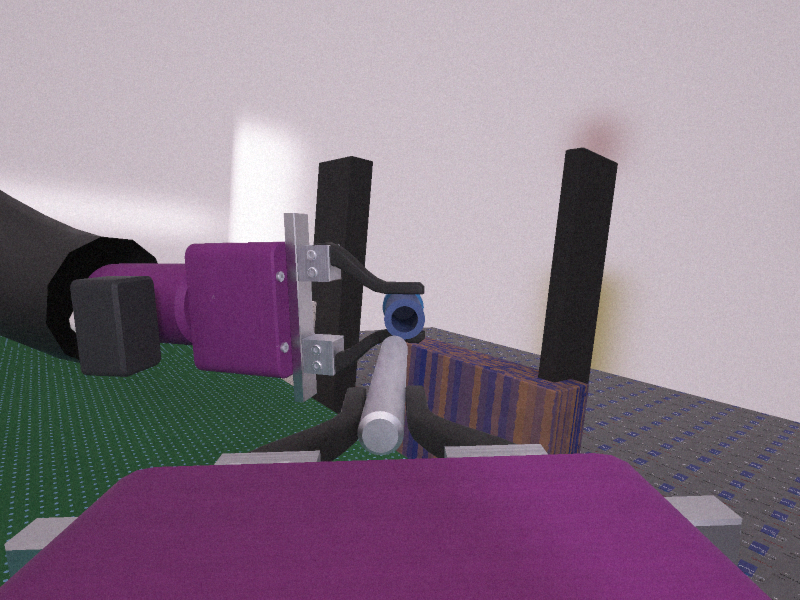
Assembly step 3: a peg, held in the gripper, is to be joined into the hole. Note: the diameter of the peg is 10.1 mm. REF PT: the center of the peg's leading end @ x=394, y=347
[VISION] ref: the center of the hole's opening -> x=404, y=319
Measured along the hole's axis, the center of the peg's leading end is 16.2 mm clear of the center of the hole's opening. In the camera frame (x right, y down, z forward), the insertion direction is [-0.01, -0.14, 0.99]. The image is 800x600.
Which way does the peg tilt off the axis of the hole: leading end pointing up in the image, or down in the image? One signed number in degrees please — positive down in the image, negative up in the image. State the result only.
0
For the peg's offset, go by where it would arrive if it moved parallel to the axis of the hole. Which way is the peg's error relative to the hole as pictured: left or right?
Left
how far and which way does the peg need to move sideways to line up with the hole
4.3 mm right
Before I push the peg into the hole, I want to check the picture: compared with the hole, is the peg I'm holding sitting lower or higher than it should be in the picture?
lower
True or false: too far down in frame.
True
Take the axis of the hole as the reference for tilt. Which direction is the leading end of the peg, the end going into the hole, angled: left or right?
right
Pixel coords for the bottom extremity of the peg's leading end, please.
x=394, y=357
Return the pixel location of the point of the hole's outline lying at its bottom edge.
x=404, y=332
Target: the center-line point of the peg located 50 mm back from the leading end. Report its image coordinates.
x=386, y=394
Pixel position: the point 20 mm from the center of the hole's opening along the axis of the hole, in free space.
x=405, y=329
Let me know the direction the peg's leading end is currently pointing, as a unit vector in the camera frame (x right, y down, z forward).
[0.03, -0.14, 0.99]
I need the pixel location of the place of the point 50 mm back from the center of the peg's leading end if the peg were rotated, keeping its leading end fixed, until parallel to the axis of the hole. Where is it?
x=394, y=394
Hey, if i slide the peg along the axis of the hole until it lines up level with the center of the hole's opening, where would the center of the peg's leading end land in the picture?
x=394, y=338
